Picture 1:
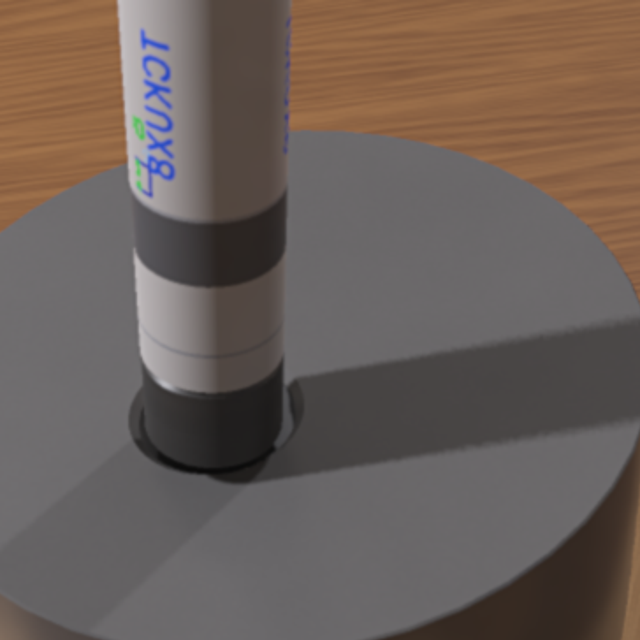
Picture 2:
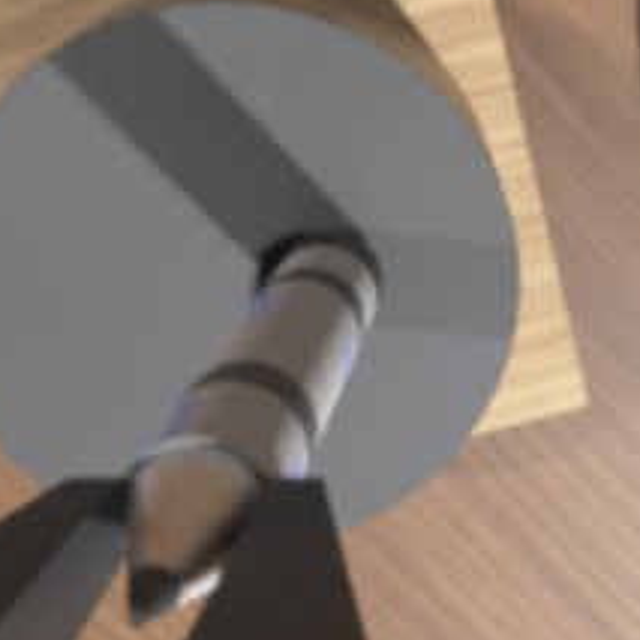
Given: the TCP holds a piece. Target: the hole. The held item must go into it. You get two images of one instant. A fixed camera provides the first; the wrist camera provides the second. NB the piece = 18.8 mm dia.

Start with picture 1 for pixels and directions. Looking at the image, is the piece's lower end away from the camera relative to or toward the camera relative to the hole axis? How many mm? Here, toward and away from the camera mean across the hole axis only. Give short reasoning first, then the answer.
Picture 1: leading end at x=214, y=425, hole at x=216, y=410
Picture 2: leading end at x=334, y=278, hole at x=311, y=290
Let g be the gap along the axis, d the offset away from picture 1's camera, and s the offset to the right in picture 1
s ≈ -0.7 mm
In picture 1 it looks -2.0 mm out along the axis: 0.71 g + 0.7 d = -2.0
In picture 2 it looks 4.0 mm across the axis (right is positive): -0.62 d - 0.78 s = 4.0
Solving: g = 2.7 mm, d = -5.6 mm
Answer: toward, 5.6 mm

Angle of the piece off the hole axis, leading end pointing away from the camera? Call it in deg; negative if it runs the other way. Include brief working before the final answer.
If it were straight, the piece would be seen about 45° from end-on
It's seen about 47° from end-on
Its rear end leans 47 - 45 = 2° away from the camera, so its leading end points toward the camera
Answer: -2

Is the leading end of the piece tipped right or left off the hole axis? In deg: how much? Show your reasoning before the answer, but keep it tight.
Leading end at x=214, y=425
50 mm back along its center line: x=207, y=106
If it were straight, that would be at x=157, y=120
The difference has a component of 51.8 px right
At about 8.79 px/mm, that's 51.8 / 8.79 = 5.9 mm
Its rear end leans asin(5.9 / 50) = 7° that way, so its leading end points left
Answer: left, 7°

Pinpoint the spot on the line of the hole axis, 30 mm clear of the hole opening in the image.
x=186, y=244

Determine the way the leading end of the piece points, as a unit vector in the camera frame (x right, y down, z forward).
[-0.07, 0.73, 0.68]

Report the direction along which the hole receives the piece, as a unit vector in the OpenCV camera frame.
[0.04, 0.69, 0.72]

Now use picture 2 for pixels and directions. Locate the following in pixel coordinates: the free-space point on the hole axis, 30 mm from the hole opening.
x=303, y=343

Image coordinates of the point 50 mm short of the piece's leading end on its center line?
x=291, y=351

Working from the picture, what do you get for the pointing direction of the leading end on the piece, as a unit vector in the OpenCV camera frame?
[0.00, -0.21, 0.98]

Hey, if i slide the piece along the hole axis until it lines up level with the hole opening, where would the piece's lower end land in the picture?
x=334, y=274

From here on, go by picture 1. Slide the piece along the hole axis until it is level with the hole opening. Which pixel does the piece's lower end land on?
x=216, y=438

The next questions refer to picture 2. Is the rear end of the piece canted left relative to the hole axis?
yes

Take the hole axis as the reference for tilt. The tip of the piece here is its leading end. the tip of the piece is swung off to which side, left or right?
right
